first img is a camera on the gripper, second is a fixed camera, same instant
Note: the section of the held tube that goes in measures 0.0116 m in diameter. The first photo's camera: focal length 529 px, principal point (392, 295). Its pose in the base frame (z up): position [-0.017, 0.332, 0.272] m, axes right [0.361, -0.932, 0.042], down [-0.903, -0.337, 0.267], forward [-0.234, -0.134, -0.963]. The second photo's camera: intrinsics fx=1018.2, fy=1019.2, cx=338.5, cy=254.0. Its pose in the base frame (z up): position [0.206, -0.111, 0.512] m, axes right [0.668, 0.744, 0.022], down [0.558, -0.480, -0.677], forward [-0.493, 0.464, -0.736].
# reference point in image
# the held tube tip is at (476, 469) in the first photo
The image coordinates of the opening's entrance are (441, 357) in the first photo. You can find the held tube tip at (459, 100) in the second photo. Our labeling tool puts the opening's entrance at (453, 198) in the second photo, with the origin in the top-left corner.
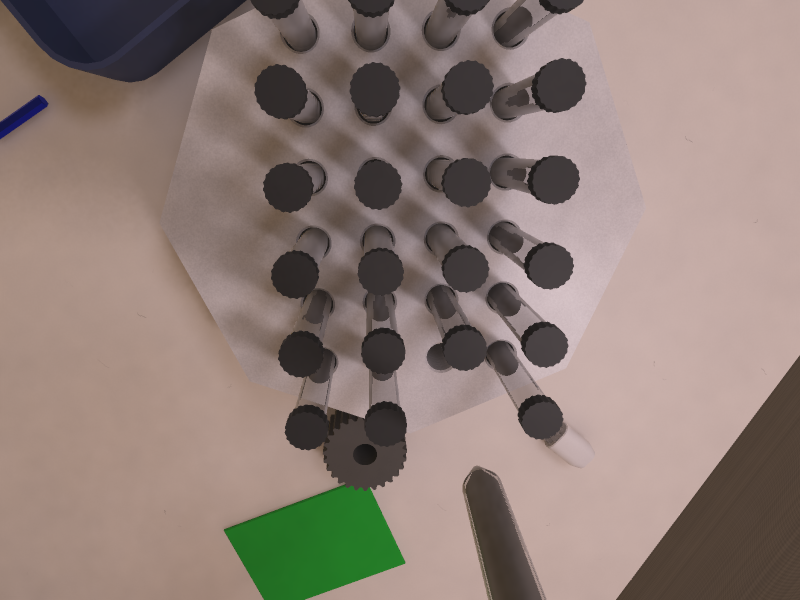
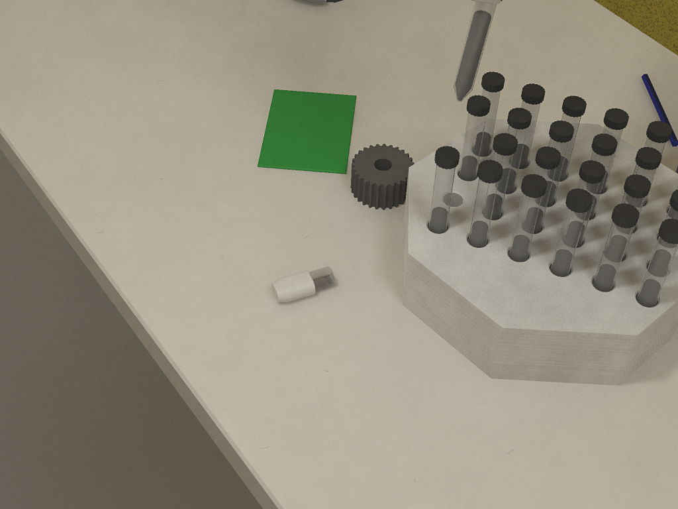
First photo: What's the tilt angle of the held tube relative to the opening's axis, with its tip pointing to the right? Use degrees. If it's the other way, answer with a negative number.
1

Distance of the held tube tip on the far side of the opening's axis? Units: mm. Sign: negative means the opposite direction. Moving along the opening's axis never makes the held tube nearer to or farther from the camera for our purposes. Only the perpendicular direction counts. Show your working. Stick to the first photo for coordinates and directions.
The first photo: tip at (476, 469), opening at (441, 357)
The second photo: tip at (459, 100), opening at (453, 198)
Let g be the gap along the axis, d the offset away from the first photo's camera, and s the offset to the right in the first photo
s ≈ -1.1 mm
In the first photo it looks 36.1 mm out along the axis: 0.4 g + 0.92 d + 0.01 s = 36.1
In the second photo it looks 58.1 mm out along the axis: 0.72 g - 0.03 d - 0.69 s = 58.1
Solving: g = 79.8 mm, d = 4.5 mm
So: 4.5

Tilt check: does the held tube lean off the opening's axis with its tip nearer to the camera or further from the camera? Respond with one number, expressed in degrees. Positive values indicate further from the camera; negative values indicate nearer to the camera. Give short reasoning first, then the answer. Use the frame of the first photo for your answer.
If it were straight, the held tube would be seen about 35° from end-on
It's seen about 29° from end-on
Its tail end leans 35 - 29 = 6° nearer to the camera, so its tip points further from the camera
So: 6
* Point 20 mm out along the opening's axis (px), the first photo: (447, 375)
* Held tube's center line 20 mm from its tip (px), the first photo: (488, 506)
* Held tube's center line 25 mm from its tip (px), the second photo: (468, 66)
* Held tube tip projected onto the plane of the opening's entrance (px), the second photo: (445, 196)
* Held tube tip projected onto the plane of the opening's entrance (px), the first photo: (442, 367)

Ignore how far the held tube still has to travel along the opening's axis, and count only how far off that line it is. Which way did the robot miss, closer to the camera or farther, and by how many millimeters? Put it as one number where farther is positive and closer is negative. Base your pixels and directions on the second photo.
+0.9 mm
